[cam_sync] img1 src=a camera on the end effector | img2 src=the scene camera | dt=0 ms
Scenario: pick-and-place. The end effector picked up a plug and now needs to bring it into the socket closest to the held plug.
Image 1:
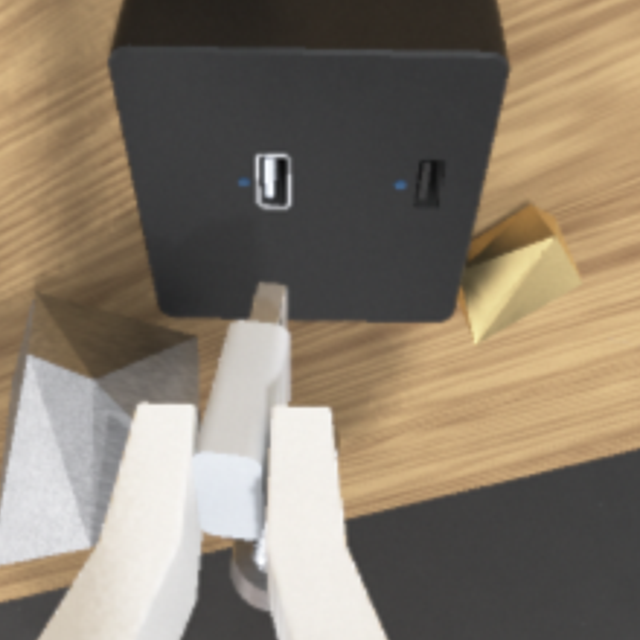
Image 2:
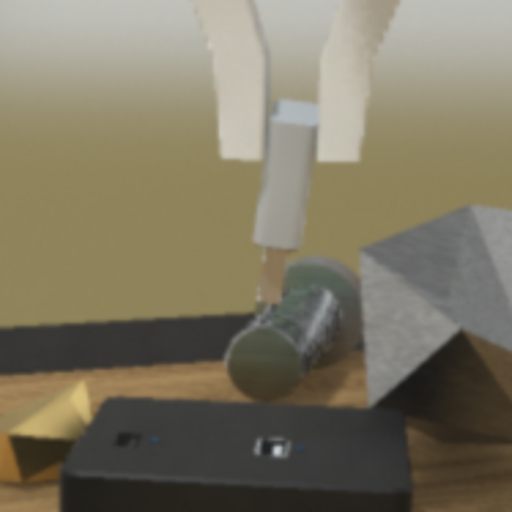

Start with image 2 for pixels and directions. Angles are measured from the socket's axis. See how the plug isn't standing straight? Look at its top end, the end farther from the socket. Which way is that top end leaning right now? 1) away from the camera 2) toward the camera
2

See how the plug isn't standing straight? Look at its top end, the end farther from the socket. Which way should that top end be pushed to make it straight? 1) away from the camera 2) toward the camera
1

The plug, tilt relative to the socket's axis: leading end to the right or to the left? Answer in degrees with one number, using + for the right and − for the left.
-6

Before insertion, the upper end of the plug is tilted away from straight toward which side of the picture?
Right

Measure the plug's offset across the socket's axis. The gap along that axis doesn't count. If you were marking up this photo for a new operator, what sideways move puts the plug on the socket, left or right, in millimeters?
Right, 1 mm

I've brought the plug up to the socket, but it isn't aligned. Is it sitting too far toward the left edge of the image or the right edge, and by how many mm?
The left edge, 1 mm

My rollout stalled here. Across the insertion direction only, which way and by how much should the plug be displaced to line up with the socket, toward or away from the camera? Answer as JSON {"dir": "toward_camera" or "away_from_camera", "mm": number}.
{"dir": "away_from_camera", "mm": 1}
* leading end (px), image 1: [272, 310]
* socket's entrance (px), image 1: [273, 181]
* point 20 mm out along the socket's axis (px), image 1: [268, 265]
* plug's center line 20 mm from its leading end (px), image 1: [251, 403]
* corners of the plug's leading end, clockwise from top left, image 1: [258, 281], [286, 284], [286, 338], [259, 335]
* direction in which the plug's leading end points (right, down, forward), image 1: [0.13, -0.67, 0.73]
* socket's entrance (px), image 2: [272, 447]
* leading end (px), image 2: [270, 294]
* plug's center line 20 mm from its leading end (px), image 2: [284, 197]
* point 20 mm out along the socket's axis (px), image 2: [275, 347]
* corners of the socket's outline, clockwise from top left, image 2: [260, 439], [287, 441], [285, 455], [257, 454]
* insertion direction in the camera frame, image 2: [-0.01, 0.99, 0.12]
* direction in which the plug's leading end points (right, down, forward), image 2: [-0.08, 0.95, 0.31]
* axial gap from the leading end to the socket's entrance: 31 mm
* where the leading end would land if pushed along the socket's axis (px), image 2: [266, 448]
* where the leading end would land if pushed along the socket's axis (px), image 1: [280, 176]
